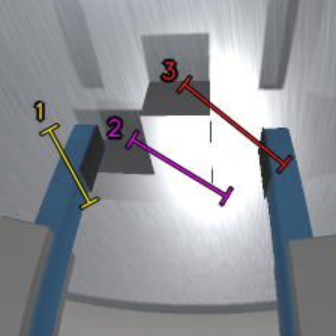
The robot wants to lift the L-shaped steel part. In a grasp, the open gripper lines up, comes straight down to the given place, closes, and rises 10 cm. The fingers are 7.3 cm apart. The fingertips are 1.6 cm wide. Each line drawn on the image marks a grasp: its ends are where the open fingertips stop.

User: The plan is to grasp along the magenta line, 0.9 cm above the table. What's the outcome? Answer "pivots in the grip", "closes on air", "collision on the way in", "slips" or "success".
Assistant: success
